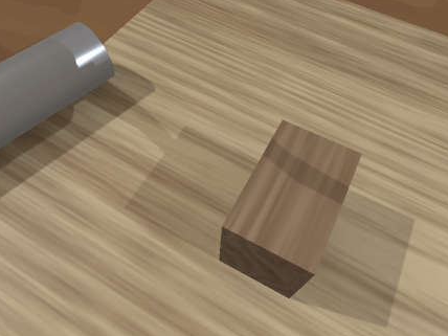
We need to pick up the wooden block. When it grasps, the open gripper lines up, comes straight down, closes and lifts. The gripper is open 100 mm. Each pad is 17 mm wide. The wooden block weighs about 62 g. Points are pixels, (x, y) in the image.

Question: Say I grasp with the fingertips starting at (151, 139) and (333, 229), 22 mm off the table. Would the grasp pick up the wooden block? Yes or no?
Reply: Yes
